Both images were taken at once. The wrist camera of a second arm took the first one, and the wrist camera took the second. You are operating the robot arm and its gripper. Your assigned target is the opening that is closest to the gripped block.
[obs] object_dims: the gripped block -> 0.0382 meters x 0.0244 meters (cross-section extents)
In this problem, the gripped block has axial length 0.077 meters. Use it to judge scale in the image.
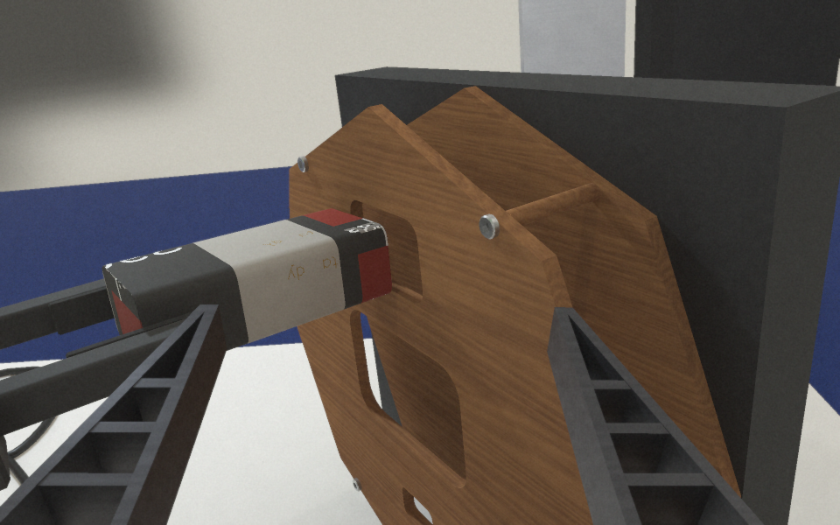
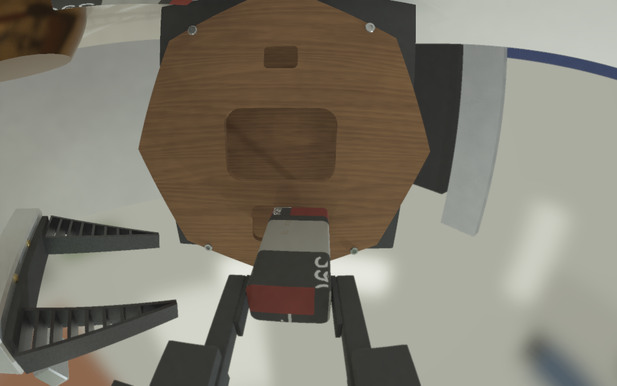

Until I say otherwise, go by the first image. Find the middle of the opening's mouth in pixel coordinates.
x=384, y=249
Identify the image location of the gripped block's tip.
x=358, y=249
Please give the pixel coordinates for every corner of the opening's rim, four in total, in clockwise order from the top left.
x=348, y=197, x=415, y=222, x=424, y=308, x=359, y=272
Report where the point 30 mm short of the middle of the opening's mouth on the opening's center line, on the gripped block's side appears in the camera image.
x=301, y=276
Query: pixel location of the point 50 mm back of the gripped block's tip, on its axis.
x=219, y=291
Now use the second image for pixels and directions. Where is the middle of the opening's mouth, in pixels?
x=280, y=224
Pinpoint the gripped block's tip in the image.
x=300, y=223
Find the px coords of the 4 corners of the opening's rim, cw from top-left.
x=250, y=205, x=311, y=206, x=310, y=242, x=252, y=240
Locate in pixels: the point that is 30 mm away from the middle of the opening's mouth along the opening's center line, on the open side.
x=277, y=247
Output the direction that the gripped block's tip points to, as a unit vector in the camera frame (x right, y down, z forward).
[0.05, -0.40, 0.91]
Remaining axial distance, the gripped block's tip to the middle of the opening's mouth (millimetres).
2.6 mm
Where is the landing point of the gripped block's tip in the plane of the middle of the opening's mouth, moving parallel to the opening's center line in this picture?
x=300, y=221
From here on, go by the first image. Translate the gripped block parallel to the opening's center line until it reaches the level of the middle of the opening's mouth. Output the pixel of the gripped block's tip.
x=365, y=247
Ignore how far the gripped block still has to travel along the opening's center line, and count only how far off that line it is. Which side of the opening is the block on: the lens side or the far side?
the far side
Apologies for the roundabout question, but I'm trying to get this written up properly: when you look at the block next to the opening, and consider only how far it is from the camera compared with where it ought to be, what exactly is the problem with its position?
It's too far from the camera
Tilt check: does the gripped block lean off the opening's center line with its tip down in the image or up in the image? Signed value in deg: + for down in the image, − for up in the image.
0.8
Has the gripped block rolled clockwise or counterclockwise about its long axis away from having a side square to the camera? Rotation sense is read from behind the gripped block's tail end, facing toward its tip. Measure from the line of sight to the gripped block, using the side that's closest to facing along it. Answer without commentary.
clockwise
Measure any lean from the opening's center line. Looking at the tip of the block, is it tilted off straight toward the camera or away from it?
Away
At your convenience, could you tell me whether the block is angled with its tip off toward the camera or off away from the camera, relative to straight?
Away
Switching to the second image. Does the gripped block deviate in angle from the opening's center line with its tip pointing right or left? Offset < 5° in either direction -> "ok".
ok
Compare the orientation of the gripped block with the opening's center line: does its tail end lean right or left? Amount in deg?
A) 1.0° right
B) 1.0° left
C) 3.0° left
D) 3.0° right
C
